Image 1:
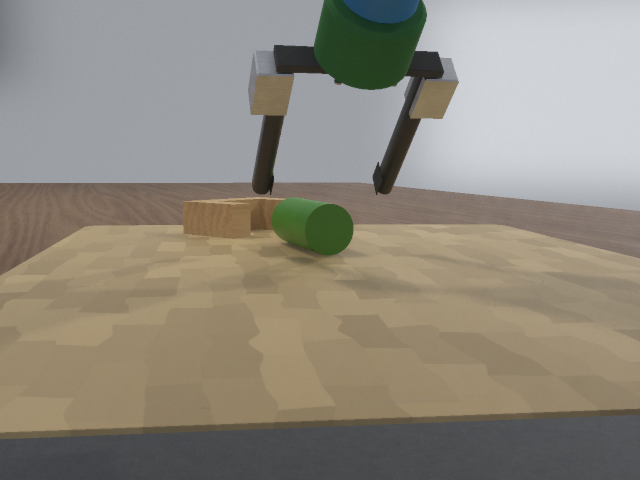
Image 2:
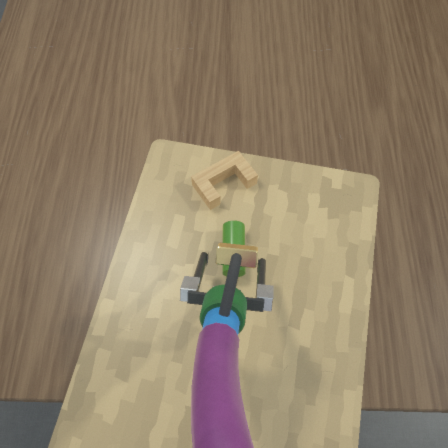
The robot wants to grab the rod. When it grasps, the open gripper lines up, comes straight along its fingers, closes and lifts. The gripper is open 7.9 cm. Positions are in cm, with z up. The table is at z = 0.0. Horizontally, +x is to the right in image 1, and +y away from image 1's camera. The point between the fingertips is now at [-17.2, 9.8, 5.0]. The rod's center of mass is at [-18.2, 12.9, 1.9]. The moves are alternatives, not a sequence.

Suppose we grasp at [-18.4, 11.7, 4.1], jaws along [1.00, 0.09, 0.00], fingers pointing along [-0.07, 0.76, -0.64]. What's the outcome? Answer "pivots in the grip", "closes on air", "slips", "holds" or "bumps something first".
slips

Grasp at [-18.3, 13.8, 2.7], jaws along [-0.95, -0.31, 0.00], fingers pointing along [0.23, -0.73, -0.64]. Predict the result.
It's held firmly, and lifts cleanly.

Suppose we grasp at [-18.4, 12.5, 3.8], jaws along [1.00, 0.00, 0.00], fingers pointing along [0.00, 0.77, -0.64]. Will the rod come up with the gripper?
No
